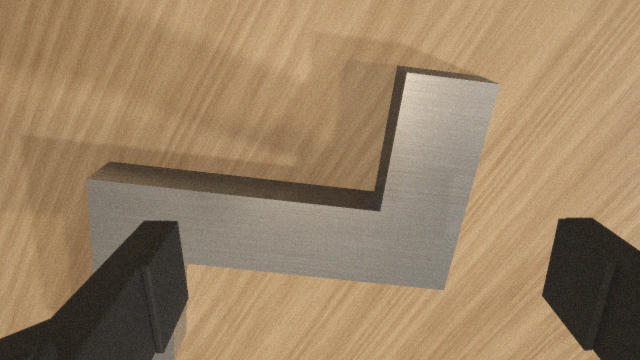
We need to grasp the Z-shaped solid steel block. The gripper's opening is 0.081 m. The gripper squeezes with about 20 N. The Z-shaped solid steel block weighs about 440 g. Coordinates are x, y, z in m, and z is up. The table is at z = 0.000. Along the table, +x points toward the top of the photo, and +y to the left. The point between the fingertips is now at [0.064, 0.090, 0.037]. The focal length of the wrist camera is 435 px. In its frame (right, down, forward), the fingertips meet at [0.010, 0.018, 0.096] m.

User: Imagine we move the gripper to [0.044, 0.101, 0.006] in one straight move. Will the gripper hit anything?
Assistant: Yes
